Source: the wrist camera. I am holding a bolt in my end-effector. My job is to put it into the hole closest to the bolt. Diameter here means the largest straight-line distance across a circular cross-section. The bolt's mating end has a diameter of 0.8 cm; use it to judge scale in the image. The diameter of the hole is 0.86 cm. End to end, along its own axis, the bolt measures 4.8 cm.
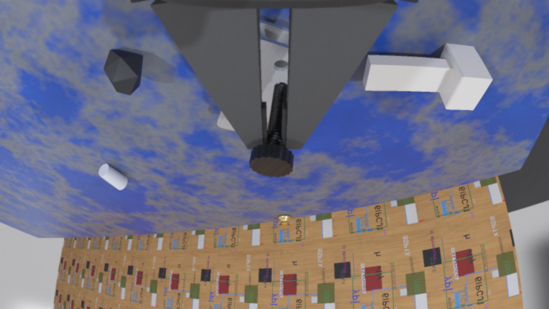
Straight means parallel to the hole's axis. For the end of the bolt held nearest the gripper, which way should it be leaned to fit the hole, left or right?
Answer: right
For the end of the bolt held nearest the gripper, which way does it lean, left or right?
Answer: left
